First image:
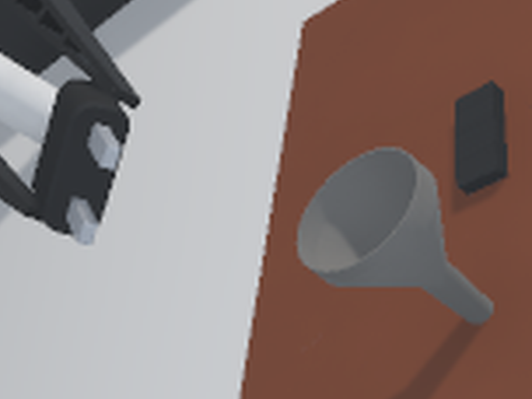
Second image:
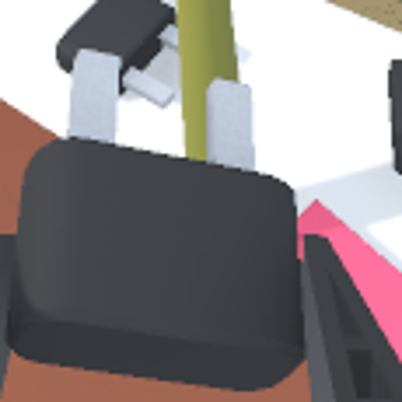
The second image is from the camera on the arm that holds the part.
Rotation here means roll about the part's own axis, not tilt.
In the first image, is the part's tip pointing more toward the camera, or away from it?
Toward
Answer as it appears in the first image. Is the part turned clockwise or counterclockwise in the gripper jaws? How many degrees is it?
Counterclockwise, 21.6 deg
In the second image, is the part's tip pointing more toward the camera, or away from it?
Away
